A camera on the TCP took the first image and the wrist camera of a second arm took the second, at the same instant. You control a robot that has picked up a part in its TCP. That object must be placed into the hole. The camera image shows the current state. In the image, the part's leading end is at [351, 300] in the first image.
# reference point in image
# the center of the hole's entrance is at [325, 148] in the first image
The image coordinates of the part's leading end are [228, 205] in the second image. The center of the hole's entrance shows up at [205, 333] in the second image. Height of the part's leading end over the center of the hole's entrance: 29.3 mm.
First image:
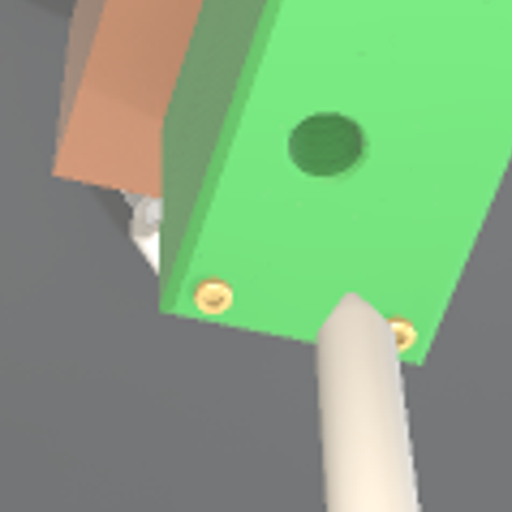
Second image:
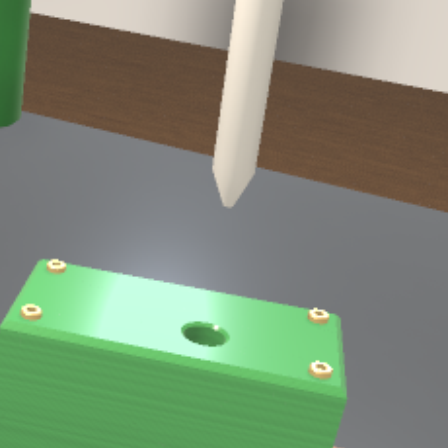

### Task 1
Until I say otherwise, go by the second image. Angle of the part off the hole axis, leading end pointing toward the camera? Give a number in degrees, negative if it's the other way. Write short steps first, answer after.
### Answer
Leading end at [228, 205]
30 mm back along its center line: [251, 54]
If it were straight, that would be at [258, 53]
The difference has a component of 1.3 px toward the camera
At about 1.17 px/mm, that's 1.3 / 1.17 = 1.1 mm
Its back end leans asin(1.1 / 30) = 2° that way, so its leading end points away from the camera
So: -2
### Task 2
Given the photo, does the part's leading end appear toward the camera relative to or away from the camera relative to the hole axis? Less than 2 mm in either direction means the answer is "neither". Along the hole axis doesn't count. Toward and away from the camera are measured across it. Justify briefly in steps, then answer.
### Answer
The second image: leading end at [228, 205], hole at [205, 333]
The first image: leading end at [351, 300], hole at [325, 148]
Let g be the gap along the axis, d the offset away from the second image's camera, and s the offset to the right in the second image
s ≈ -0.6 mm
In the second image it looks 26.0 mm out along the axis: 0.88 g + 0.48 d = 26.0
In the first image it looks 0.7 mm across the axis (right is positive): 0.91 d - 0.41 s = 0.7
Solving: g = 29.3 mm, d = 0.5 mm
So: neither
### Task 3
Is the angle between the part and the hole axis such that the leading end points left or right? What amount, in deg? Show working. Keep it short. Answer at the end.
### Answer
Leading end at [228, 205]
30 mm back along its center line: [251, 54]
If it were straight, that would be at [258, 53]
The difference has a component of 7.4 px left
At about 5.56 px/mm, that's 7.4 / 5.56 = 1.3 mm
Its back end leans asin(1.3 / 30) = 2° that way, so its leading end points right
So: Right, 2°
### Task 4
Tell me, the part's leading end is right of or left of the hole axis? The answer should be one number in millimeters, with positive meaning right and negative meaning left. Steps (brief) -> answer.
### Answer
Leading end at [228, 205], hole at [205, 333]
Gap along the axis ≈ 29.3 mm
Pushed straight in, it lands at [202, 332]
Its miss has a component of 2.9 px left
Scale that way ≈ 4.77 px/mm
Offset = 2.9 / 4.77 = 0.6 mm
So: -0.6
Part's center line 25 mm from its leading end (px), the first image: [367, 460]
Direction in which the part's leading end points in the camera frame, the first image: [-0.07, -0.39, 0.92]
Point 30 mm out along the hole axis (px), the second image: [231, 203]
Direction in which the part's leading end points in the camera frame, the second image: [-0.03, 0.87, 0.50]
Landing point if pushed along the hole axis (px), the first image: [331, 145]
